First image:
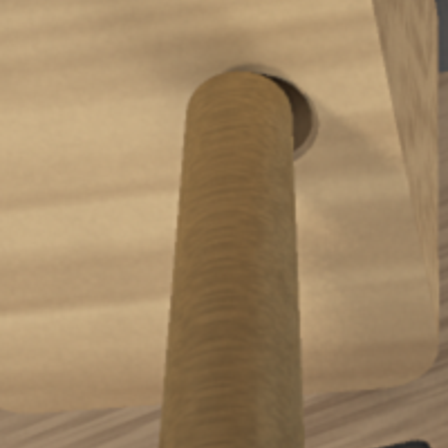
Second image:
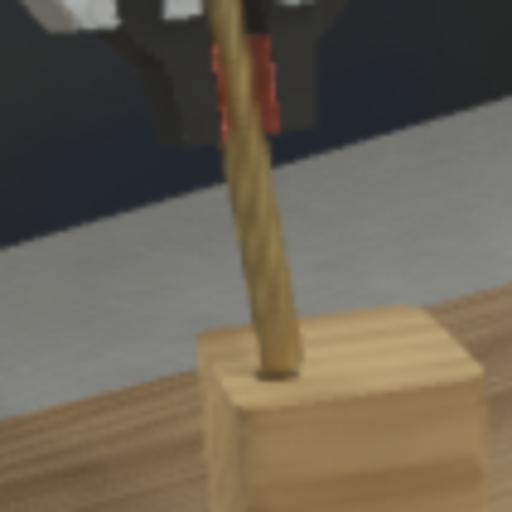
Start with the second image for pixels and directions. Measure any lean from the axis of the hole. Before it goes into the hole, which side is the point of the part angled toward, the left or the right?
It's angled toward the right.

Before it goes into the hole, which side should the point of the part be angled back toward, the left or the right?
It should be angled back toward the left.

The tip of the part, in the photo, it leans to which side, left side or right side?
right

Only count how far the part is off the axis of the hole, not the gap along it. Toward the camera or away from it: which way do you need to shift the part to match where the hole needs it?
Away

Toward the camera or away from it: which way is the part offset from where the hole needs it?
Toward

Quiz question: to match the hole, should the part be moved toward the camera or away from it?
Away from it

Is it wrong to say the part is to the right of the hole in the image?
No

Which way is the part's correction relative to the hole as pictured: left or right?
Left

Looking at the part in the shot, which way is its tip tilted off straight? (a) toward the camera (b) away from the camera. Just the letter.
b
